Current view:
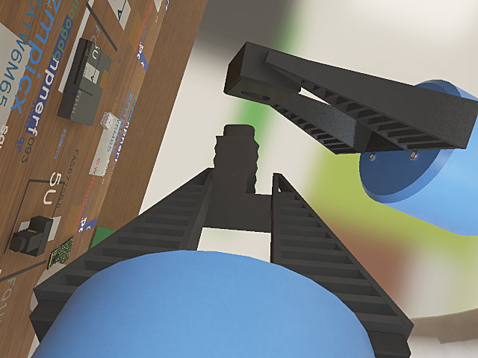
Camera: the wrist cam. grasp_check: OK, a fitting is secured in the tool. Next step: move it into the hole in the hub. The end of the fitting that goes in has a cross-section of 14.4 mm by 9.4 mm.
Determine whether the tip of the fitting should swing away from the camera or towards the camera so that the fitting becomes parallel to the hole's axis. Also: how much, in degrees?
9° towards
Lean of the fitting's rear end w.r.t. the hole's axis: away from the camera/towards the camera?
towards
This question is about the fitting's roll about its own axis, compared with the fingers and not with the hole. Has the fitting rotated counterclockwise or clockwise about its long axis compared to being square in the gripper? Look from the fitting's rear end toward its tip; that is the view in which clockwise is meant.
counterclockwise
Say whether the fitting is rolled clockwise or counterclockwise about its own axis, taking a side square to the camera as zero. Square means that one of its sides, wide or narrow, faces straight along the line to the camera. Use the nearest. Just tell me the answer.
counterclockwise
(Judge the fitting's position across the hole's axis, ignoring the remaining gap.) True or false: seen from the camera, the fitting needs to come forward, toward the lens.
False
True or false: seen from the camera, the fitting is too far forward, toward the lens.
True
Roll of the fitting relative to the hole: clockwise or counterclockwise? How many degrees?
32° counterclockwise
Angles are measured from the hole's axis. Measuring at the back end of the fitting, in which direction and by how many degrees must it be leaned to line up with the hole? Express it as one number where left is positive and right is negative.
+6°
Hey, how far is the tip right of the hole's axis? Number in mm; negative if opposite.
-4.5
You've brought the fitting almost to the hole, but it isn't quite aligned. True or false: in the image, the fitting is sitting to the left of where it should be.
True
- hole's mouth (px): (255, 96)
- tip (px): (239, 127)
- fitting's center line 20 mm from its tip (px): (235, 169)
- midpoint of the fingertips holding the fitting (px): (244, 175)
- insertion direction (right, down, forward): [0.19, -0.98, -0.01]
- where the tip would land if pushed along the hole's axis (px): (247, 88)
